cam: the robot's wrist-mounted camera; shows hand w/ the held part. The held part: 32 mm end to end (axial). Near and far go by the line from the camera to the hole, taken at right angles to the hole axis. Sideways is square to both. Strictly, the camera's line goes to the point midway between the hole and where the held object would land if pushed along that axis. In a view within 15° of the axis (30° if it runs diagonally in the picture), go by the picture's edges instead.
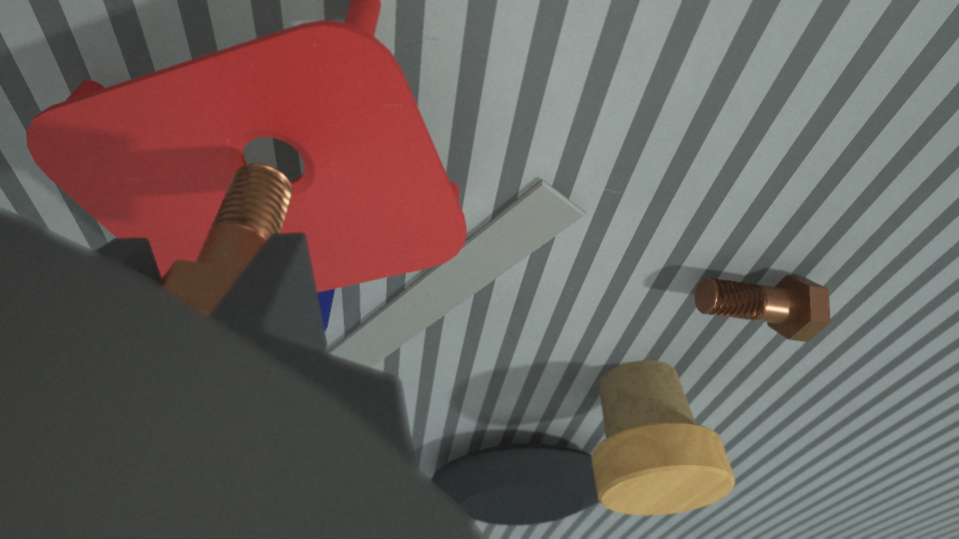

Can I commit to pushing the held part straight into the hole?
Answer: Yes. It's lined up and straight, so slide it straight in.
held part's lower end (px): [263, 184]
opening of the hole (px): [272, 165]
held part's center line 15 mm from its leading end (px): [240, 247]
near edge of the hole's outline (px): [280, 143]
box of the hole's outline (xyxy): [240, 140, 303, 189]
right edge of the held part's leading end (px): [291, 195]
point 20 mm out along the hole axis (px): [242, 246]
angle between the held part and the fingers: 20°
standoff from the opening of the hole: 5.3 mm
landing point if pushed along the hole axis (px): [270, 165]
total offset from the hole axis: 0.3 mm
